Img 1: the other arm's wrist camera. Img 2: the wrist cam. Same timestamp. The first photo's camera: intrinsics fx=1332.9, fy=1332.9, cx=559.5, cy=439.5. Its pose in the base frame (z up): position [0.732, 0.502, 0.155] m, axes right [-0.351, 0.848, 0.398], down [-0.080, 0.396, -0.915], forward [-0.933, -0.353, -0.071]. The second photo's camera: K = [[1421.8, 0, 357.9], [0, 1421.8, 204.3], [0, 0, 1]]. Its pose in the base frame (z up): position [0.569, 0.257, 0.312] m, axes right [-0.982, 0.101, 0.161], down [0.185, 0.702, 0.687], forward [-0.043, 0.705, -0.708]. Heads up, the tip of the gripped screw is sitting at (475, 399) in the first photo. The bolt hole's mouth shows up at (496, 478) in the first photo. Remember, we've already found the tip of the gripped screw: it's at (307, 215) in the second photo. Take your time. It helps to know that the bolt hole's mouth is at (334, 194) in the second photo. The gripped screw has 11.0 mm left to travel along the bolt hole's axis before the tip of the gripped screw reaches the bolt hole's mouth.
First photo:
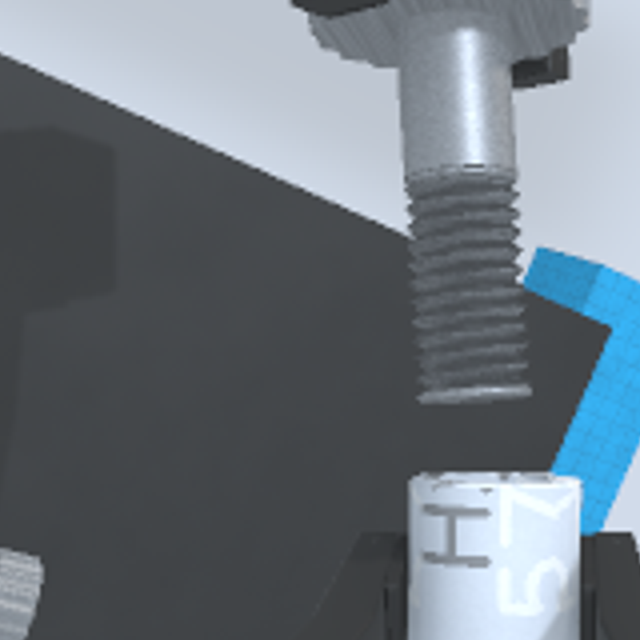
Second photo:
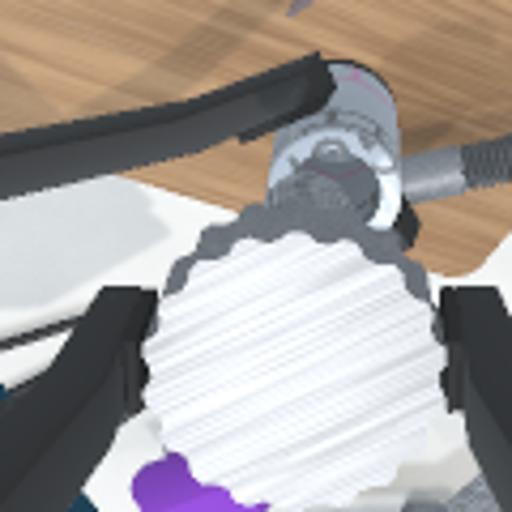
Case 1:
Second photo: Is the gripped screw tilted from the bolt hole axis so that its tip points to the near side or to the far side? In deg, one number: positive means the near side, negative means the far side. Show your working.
Tip at (307, 215)
50 mm back along its center line: (298, 330)
If it were straight, that would be at (293, 365)
The difference has a component of 33.8 px to the near side
At about 6.44 px/mm, that's 33.8 / 6.44 = 5.2 mm
Its back end leans asin(5.2 / 50) = 6° that way, so its tip points to the far side
=> -6
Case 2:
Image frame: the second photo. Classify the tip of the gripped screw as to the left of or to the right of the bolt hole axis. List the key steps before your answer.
Tip at (307, 215), bolt hole at (334, 194)
Gap along the axis ≈ 11.0 mm
Pushed straight in, it lands at (309, 189)
Its miss has a component of 25.0 px left
Scale that way ≈ 5.69 px/mm
Offset = 25.0 / 5.69 = 4.4 mm
=> left
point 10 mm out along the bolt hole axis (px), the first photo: (497, 406)
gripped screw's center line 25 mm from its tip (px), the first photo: (463, 217)
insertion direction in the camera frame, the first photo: [-0.02, 1.00, 0.05]
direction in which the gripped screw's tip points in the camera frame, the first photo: [0.07, 1.00, -0.02]
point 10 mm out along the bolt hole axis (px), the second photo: (333, 217)
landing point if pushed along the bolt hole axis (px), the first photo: (474, 479)
